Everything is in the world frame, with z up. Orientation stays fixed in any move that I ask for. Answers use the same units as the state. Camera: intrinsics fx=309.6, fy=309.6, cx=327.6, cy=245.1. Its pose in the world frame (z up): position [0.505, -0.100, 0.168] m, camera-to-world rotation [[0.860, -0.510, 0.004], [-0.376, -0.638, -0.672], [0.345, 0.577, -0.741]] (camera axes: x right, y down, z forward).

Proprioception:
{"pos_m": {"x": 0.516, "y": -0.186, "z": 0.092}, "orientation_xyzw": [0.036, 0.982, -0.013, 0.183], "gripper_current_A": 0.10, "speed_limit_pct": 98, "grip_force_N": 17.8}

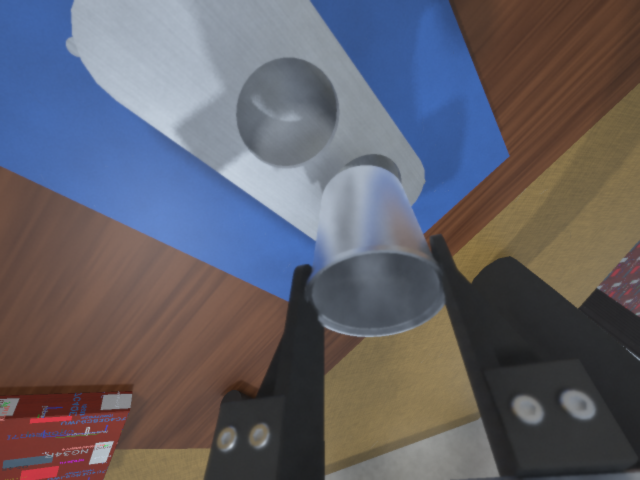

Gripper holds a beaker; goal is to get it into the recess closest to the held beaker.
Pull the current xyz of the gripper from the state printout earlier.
{"x": 0.516, "y": -0.186, "z": 0.092}
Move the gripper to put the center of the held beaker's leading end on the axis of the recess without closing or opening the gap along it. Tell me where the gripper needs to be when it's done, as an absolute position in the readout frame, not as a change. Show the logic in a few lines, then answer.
Now at {"x": 0.516, "y": -0.186, "z": 0.092}
Move by {"x": 0.006, "y": -0.008, "z": 0.000}
x: 0.516 + 0.006 = 0.522
y: -0.186 - 0.008 = -0.194
z: 0.092 + 0.000 = 0.092
Answer: {"x": 0.522, "y": -0.194, "z": 0.092}
